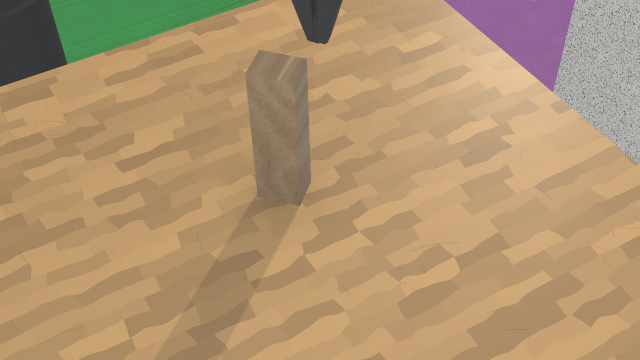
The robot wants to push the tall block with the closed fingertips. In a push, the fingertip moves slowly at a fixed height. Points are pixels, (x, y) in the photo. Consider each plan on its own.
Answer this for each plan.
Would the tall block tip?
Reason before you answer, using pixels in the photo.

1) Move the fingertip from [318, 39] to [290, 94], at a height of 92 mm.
Center of mass: [280, 131]
The push is 92 mm up, and the edge of the base is 14 mm past the center of mass.
Tipping takes table friction over about 0.2, and most tables have more.
Answer: Yes

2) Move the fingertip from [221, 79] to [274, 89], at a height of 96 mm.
Center of mass: [280, 131]
The push is 96 mm up, and the edge of the base is 16 mm past the center of mass.
Tipping takes table friction over about 0.2, and most tables have more.
Answer: Yes
